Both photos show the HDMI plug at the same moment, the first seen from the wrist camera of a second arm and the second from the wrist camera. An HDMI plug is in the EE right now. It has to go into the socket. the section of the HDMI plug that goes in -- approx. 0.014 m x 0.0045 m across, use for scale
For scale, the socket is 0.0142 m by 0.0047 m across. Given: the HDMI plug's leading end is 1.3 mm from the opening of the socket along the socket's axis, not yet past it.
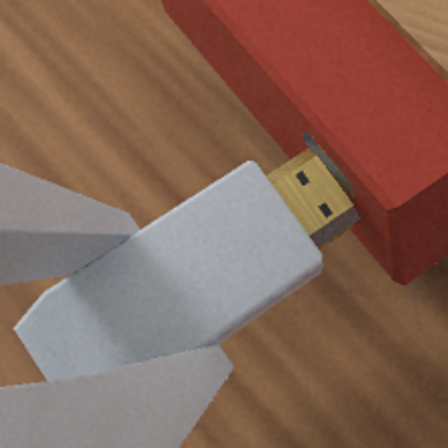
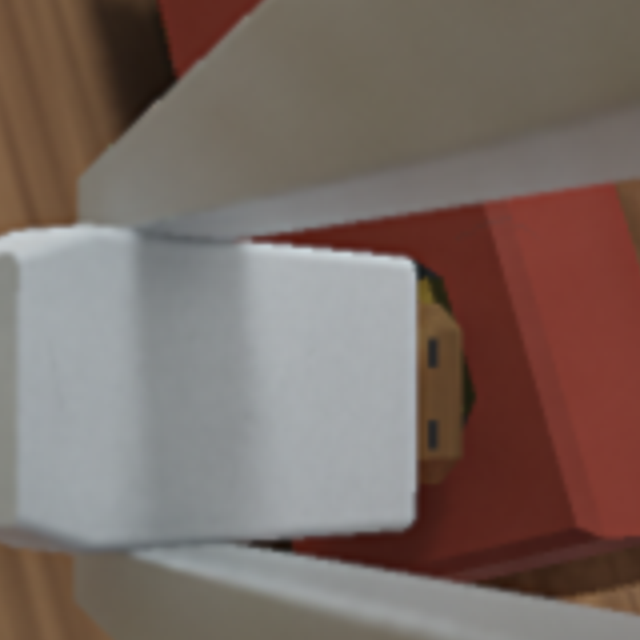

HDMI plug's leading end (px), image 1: [335, 183]
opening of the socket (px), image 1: [327, 162]
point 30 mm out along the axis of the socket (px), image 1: [164, 269]
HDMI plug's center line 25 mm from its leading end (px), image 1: [199, 274]
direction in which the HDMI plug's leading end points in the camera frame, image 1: [0.78, -0.51, 0.36]
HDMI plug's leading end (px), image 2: [436, 393]
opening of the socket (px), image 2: [432, 346]
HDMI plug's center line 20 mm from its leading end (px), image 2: [284, 392]
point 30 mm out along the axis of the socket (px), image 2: [196, 336]
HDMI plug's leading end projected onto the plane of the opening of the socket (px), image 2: [445, 394]
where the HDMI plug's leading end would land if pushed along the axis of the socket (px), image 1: [342, 178]
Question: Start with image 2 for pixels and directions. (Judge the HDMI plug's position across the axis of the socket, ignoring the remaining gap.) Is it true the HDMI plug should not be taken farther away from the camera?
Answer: No
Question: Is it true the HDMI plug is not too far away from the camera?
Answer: Yes
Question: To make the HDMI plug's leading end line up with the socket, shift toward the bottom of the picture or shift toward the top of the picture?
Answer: up
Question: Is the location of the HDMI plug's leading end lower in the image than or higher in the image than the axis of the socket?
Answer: lower
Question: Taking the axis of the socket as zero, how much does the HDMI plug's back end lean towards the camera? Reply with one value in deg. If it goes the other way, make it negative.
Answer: 0
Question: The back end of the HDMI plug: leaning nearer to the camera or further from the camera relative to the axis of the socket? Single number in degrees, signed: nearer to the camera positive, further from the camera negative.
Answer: 0
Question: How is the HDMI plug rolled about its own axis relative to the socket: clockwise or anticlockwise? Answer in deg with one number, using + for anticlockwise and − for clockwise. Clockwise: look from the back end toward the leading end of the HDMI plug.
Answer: -17
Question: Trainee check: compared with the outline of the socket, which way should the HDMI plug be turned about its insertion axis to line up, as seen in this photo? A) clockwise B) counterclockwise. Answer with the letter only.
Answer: B
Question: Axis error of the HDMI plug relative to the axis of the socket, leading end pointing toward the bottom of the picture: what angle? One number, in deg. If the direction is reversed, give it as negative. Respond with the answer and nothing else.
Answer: 0
